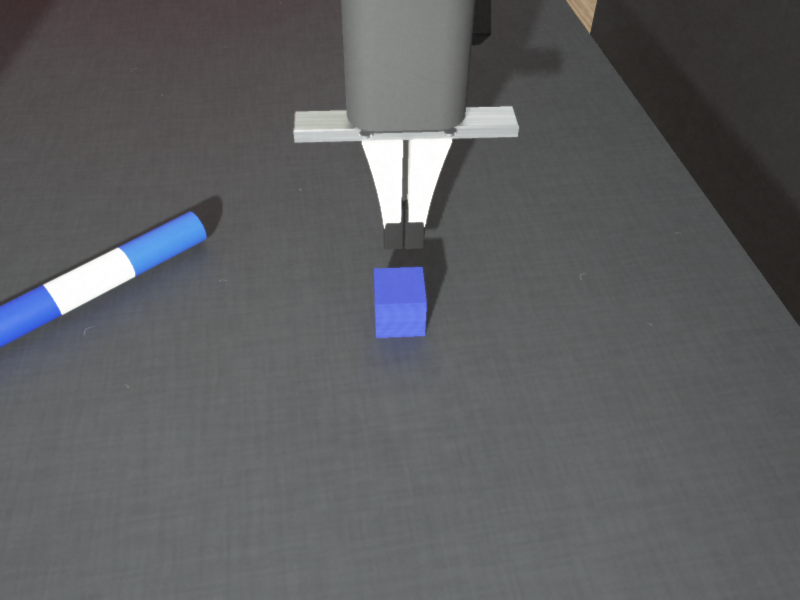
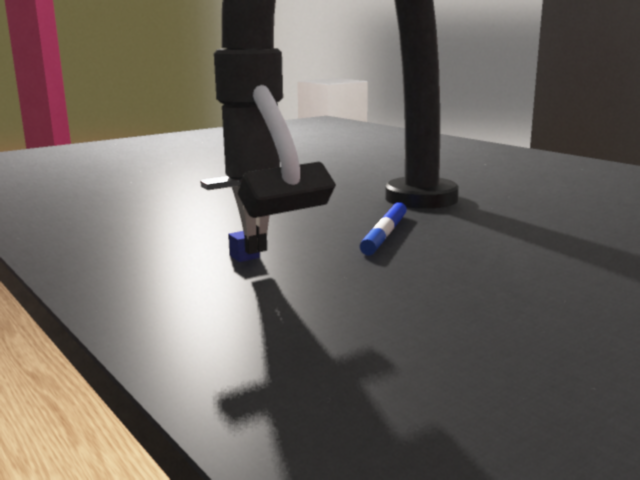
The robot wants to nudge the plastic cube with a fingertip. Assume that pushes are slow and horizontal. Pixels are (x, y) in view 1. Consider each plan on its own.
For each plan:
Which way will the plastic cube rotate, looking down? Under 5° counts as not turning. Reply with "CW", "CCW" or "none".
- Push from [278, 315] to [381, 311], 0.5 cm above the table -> none
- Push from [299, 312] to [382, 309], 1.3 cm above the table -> CCW
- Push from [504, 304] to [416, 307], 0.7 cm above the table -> none
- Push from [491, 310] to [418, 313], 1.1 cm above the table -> CW
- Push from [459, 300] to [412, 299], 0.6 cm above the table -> CCW
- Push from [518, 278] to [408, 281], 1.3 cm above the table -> CCW
